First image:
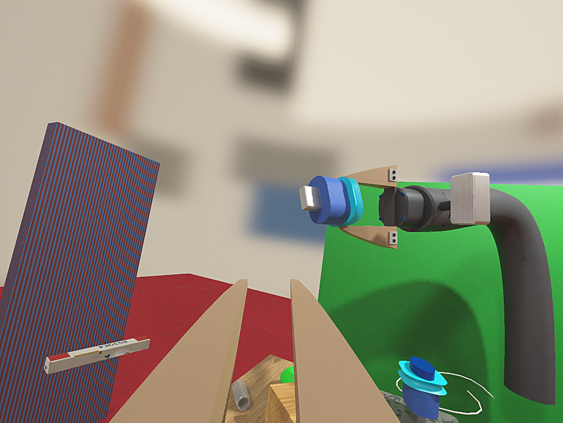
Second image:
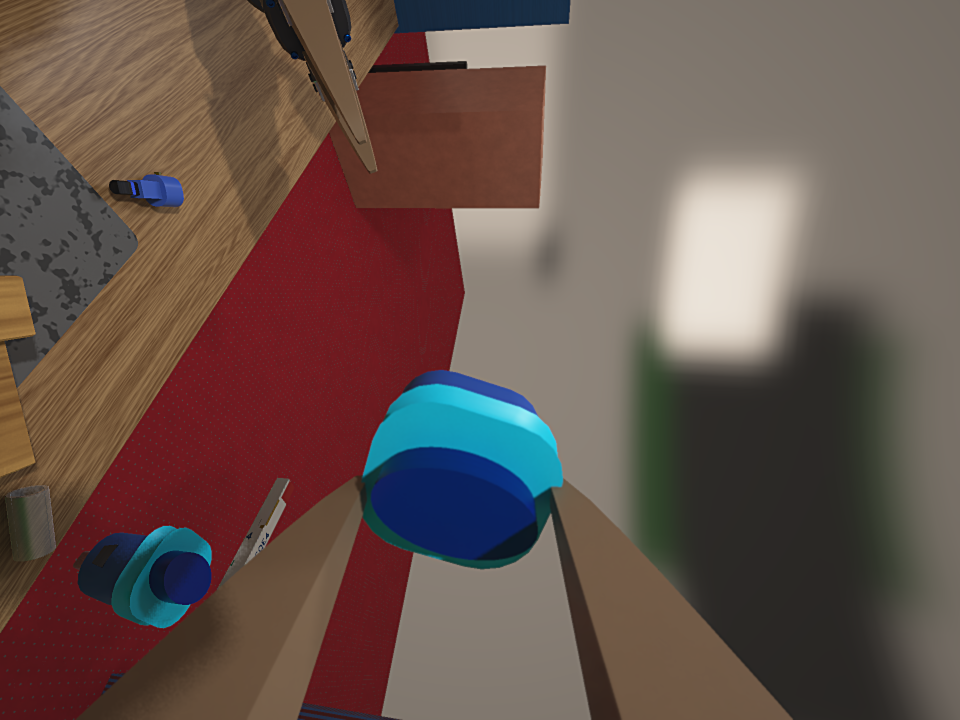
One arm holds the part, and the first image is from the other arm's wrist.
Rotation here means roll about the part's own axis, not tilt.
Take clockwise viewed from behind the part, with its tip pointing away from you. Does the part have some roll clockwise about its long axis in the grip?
yes
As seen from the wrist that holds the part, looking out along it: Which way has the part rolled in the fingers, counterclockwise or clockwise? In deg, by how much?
clockwise, 18°
